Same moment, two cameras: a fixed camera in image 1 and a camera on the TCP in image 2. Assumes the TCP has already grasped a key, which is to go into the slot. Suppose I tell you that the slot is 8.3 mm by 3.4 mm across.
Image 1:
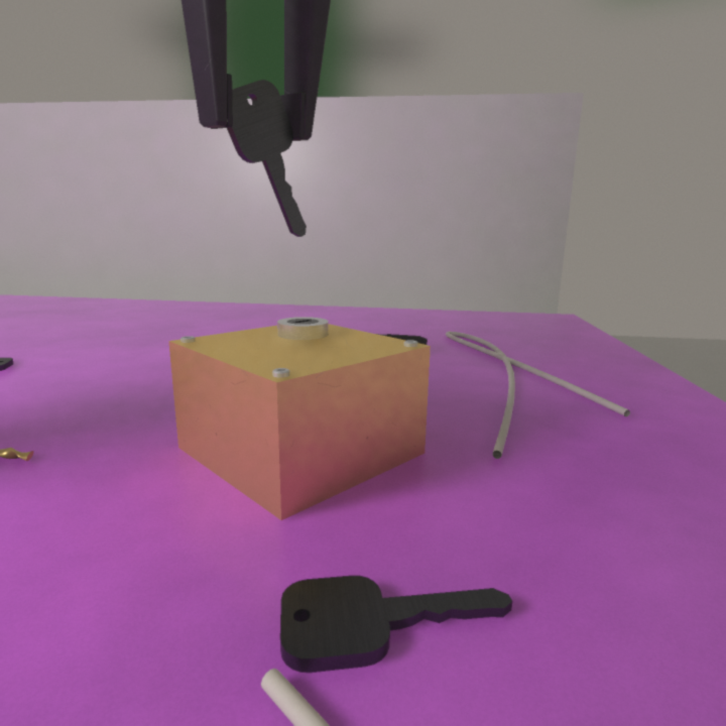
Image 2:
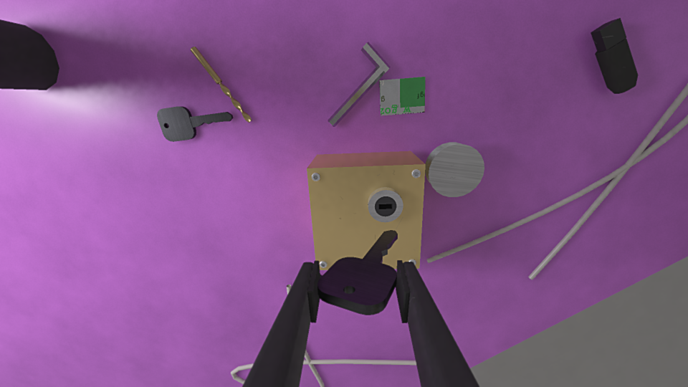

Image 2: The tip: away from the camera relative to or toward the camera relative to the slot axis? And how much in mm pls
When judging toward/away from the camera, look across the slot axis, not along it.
0.0 mm
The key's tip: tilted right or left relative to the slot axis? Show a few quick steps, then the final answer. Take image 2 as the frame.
Tip at x=393, y=232
50 mm back along its center line: x=351, y=292
If it were straight, that would be at x=413, y=304
The difference has a component of 57.4 px left
At about 3.01 px/mm, that's 57.4 / 3.01 = 19.1 mm
Its rear end leans asin(19.1 / 50) = 22° that way, so its tip points right
=> Right
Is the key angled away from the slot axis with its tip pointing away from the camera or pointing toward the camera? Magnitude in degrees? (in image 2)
Away, 9°
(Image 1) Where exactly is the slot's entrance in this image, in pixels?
x=302, y=321
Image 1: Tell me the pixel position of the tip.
x=301, y=235
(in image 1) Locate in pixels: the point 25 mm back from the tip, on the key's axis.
x=278, y=174
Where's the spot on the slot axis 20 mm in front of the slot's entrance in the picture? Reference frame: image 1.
x=302, y=274
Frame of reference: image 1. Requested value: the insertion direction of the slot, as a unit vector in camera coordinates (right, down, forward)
[-0.01, 0.96, 0.27]
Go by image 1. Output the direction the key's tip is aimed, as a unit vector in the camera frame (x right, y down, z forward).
[0.30, 0.82, 0.49]
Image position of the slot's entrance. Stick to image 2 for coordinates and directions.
x=385, y=206
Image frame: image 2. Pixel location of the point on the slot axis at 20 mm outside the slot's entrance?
x=389, y=219
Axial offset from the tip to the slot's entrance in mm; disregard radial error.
35.5 mm
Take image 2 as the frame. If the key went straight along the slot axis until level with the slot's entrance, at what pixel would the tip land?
x=385, y=206
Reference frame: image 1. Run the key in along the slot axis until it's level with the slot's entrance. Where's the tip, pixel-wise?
x=303, y=321
